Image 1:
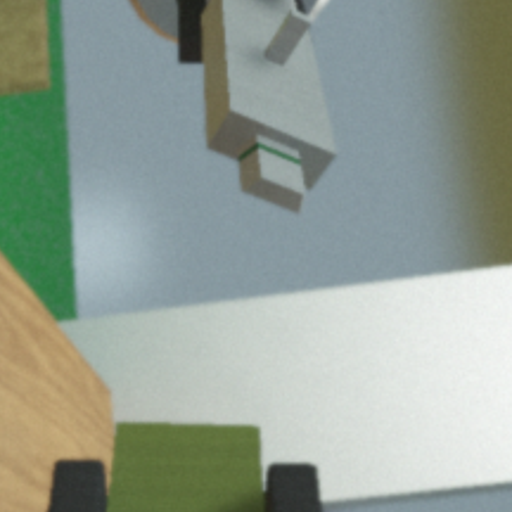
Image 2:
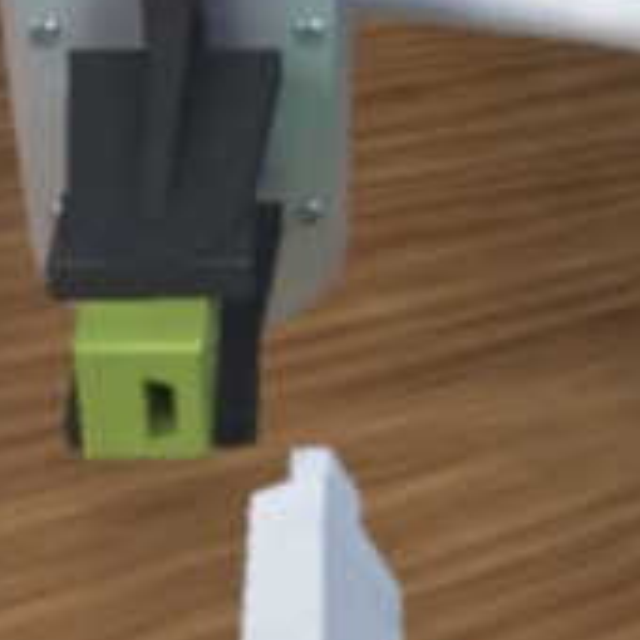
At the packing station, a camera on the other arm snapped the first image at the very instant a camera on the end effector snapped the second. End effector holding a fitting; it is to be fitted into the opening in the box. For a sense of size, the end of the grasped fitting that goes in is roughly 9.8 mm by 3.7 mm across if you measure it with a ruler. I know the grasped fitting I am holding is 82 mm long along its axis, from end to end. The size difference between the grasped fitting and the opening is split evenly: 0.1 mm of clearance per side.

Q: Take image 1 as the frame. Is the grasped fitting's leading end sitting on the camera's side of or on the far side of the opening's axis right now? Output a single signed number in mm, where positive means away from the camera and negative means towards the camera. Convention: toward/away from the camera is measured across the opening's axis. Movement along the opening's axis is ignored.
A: -19.8
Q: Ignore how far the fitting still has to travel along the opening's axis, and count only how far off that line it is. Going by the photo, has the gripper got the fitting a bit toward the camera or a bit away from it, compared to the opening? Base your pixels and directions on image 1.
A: A bit toward the camera, 19.8 mm.
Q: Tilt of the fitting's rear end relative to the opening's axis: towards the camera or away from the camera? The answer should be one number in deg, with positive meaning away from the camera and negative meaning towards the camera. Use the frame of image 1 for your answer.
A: 2
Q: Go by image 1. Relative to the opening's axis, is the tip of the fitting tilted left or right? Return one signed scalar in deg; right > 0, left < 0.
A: 2
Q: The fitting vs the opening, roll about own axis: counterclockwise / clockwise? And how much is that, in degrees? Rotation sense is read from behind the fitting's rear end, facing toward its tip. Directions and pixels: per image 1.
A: Counterclockwise, 26 degrees
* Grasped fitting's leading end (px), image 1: (277, 194)
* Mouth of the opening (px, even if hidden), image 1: (183, 446)
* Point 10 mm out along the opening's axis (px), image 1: (185, 384)
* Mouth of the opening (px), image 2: (160, 409)
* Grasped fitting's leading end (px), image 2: (328, 474)
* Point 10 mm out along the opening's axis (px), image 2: (155, 460)
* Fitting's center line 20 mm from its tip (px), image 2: (327, 613)
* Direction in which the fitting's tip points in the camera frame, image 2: [-0.01, -0.59, 0.81]
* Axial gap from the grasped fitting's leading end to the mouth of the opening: 27.8 mm
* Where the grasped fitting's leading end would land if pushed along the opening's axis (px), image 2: (322, 326)
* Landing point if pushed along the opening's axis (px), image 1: (289, 346)
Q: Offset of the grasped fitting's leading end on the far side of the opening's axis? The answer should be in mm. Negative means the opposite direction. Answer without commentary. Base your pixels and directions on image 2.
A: -13.6
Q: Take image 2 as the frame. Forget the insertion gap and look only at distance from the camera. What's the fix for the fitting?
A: Move it away from the camera.
